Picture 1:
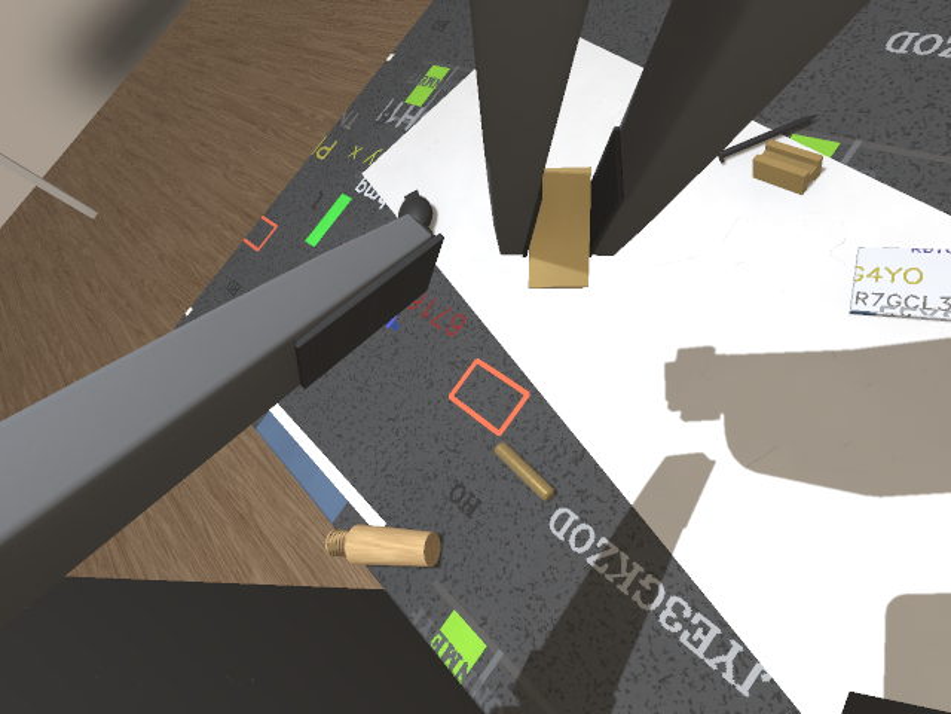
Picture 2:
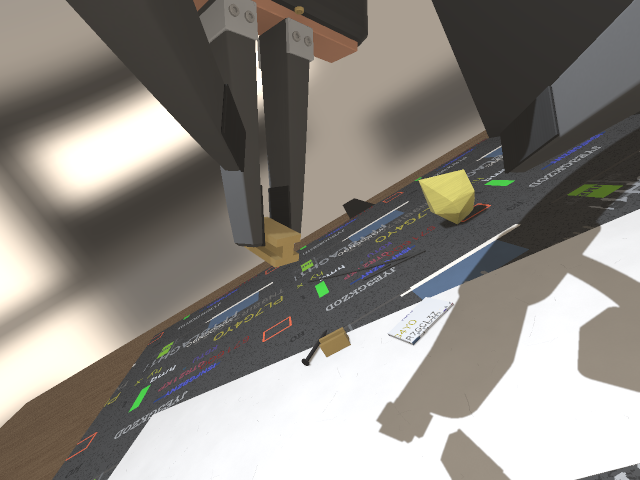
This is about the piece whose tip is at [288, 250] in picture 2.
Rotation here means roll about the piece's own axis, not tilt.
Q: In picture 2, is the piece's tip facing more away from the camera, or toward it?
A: Toward

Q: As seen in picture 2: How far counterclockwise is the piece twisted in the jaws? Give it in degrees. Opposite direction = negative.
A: 6

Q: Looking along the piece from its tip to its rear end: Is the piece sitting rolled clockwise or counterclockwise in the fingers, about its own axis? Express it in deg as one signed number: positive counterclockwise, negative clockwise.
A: 6
